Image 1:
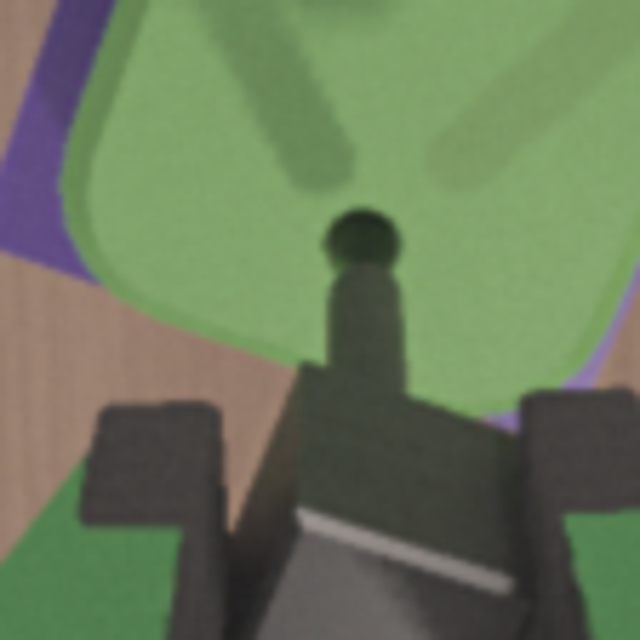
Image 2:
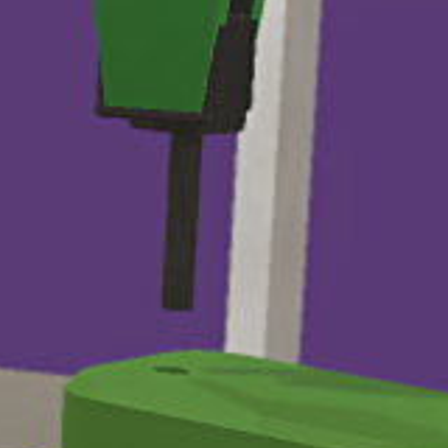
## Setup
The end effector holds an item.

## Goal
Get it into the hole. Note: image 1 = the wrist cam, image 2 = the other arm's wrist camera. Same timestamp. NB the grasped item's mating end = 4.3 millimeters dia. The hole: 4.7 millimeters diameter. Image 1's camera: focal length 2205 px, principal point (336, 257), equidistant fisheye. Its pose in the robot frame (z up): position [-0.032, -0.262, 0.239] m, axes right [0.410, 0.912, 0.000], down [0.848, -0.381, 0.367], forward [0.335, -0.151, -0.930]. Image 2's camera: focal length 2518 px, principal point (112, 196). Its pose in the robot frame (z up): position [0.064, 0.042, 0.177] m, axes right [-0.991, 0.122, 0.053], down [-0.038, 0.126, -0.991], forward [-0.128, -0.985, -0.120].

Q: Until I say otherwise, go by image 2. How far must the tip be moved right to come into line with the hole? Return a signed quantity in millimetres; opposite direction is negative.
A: 0.1
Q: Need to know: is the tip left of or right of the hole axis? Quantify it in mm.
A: left, 0.1 mm
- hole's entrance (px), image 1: (362, 245)
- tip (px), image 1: (365, 298)
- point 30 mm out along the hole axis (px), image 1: (369, 471)
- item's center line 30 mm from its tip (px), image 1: (371, 556)
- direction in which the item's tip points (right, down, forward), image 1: [0.00, -0.37, 0.93]
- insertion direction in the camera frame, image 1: [0.00, -0.37, 0.93]
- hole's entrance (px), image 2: (173, 369)
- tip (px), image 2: (176, 308)
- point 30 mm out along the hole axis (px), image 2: (186, 143)
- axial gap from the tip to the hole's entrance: 8.2 mm
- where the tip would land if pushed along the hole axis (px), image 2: (173, 369)
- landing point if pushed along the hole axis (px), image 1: (363, 246)
